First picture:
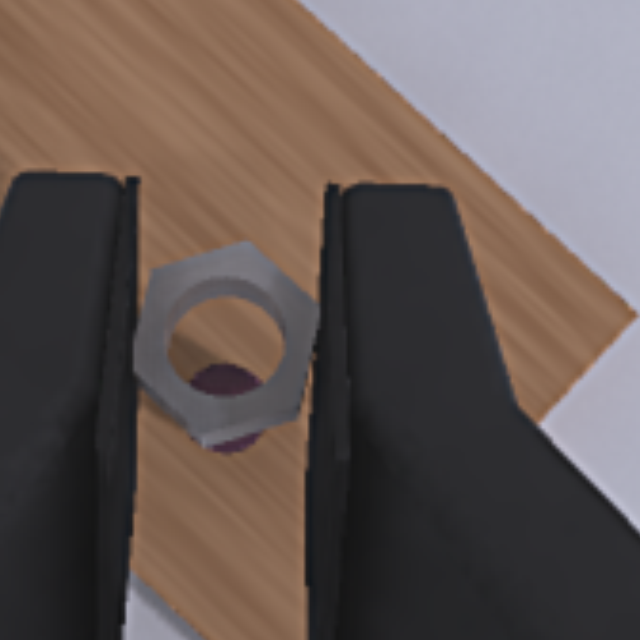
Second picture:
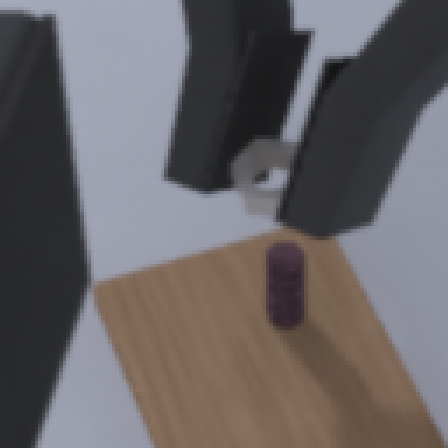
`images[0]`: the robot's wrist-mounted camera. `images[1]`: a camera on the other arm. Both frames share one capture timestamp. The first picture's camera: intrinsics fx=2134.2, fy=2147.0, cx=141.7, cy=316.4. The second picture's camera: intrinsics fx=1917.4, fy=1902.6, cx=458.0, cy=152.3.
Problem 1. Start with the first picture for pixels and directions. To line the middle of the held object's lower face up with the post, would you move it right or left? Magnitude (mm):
left, 0.1 mm

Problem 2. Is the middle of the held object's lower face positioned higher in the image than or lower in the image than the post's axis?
higher

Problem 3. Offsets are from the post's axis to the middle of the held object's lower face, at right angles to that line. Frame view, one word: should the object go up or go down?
down
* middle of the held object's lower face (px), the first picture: (226, 354)
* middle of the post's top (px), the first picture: (225, 408)
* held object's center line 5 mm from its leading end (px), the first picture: (225, 336)
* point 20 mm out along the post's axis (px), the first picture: (225, 408)
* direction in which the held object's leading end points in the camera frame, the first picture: [0.06, 0.21, 0.98]
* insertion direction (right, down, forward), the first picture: [0.04, 0.04, 1.00]
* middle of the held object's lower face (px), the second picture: (273, 188)
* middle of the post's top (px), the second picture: (285, 255)
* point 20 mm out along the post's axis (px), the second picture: (283, 162)
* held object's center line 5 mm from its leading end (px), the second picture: (271, 169)
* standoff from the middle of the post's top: 17.5 mm
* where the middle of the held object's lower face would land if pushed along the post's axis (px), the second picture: (275, 269)
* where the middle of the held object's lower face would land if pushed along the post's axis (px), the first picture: (226, 361)
